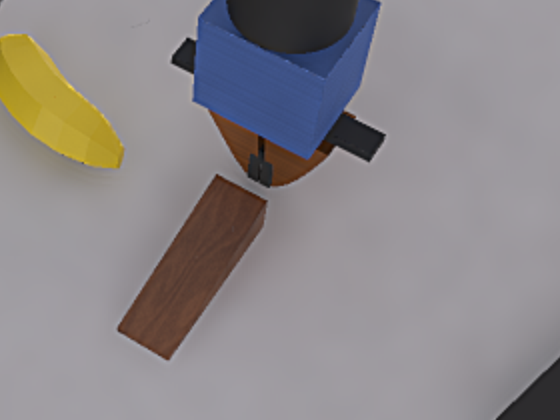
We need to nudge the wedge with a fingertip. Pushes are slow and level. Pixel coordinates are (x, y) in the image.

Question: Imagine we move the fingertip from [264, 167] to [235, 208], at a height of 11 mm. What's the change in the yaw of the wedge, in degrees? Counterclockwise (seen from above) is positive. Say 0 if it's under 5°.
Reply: 0
